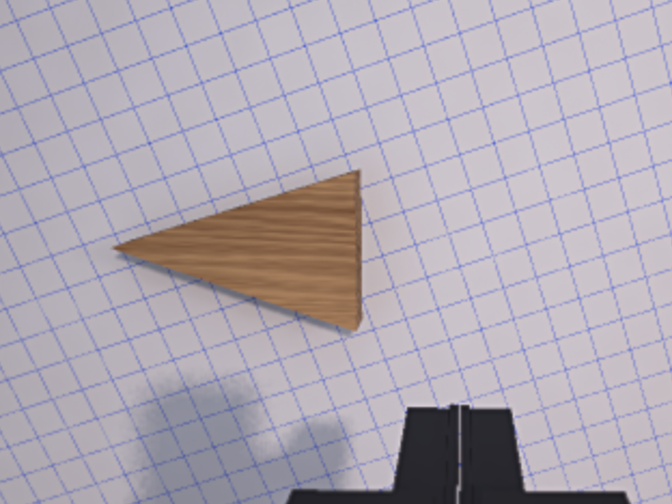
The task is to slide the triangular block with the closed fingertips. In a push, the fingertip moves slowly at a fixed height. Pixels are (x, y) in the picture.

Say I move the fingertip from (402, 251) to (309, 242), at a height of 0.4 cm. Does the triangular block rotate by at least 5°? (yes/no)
no
